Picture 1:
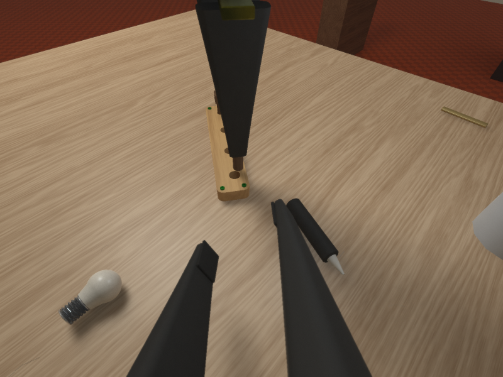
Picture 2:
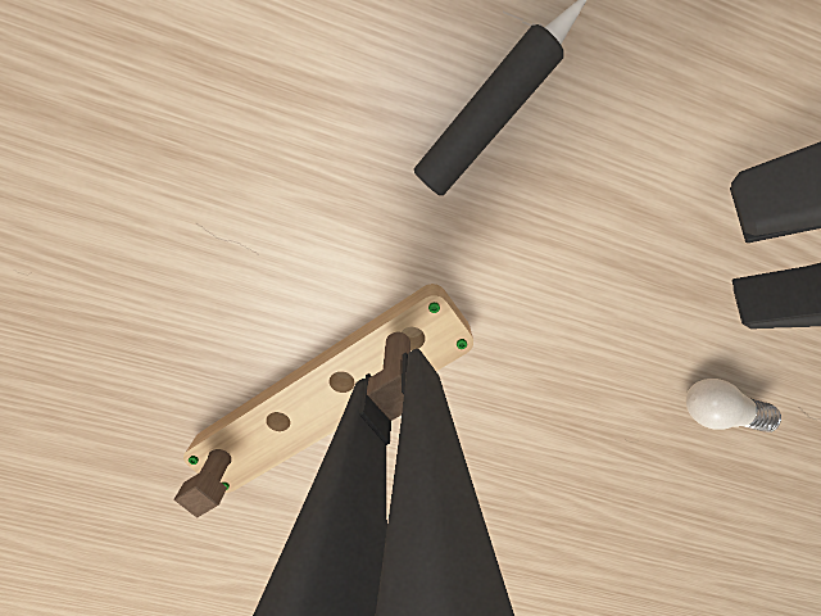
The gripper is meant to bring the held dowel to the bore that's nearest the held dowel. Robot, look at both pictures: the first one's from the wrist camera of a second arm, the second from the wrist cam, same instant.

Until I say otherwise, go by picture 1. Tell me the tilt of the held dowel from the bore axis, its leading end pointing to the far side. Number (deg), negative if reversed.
0

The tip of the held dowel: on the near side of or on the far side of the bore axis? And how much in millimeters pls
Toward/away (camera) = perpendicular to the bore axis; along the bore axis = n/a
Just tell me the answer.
4.5 mm to the far side

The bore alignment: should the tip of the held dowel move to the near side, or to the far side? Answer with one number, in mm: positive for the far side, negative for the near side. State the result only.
-4.5

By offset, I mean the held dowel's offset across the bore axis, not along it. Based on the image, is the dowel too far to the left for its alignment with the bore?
No

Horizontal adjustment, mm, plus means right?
-4.0 mm

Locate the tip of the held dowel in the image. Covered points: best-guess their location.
[238, 167]

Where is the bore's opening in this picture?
[234, 174]

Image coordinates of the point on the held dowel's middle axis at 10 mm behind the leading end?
[237, 160]

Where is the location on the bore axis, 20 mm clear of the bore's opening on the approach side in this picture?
[233, 160]

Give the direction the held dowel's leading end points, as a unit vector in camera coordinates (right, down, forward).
[-0.01, 0.67, 0.75]

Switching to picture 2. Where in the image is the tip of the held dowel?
[398, 342]

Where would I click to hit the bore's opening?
[411, 338]

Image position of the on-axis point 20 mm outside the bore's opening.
[412, 363]

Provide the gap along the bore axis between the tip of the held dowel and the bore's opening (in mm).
6.0

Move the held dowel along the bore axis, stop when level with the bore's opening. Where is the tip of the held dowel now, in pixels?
[398, 335]

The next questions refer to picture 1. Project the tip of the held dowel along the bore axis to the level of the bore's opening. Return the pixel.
[238, 171]

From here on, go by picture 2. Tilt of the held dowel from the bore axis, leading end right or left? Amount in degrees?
0°
